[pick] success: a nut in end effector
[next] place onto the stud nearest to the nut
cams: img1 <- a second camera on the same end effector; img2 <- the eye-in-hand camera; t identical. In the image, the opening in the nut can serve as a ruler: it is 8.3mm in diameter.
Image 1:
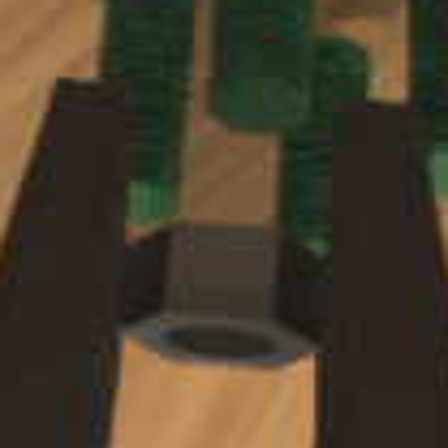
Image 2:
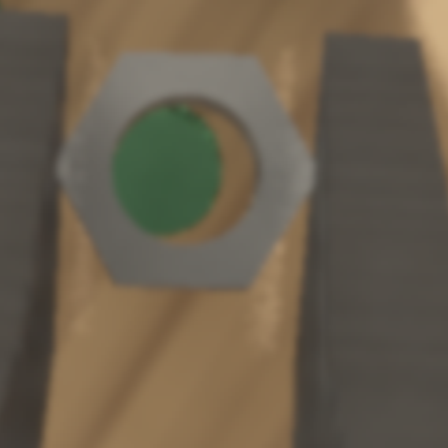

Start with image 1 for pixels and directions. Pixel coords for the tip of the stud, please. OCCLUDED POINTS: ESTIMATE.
(257, 111)
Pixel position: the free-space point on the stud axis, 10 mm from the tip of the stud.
(250, 234)
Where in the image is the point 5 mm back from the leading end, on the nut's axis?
(222, 318)
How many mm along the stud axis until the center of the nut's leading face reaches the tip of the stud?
11.1 mm
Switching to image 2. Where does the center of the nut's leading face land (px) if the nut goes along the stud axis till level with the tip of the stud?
(183, 167)
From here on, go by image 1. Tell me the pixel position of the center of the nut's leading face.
(228, 250)
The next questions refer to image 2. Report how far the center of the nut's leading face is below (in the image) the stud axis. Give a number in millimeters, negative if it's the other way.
-0.4
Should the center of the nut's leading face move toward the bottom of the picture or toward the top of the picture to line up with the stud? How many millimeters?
0.4 mm down
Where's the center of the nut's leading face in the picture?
(182, 177)
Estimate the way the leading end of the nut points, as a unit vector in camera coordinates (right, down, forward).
[-0.01, 0.17, 0.99]
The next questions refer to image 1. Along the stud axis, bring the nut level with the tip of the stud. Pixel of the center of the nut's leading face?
(237, 113)
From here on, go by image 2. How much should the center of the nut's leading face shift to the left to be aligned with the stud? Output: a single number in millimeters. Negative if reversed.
1.5
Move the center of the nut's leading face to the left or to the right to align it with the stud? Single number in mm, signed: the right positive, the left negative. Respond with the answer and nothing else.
-1.5
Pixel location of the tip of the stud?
(159, 174)
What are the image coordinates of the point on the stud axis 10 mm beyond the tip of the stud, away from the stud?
(156, 183)
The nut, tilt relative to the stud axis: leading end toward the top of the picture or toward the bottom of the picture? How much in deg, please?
7° down
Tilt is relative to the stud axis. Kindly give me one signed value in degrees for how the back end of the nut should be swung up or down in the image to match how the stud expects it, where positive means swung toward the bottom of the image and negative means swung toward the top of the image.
+7°
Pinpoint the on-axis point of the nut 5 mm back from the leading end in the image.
(185, 171)
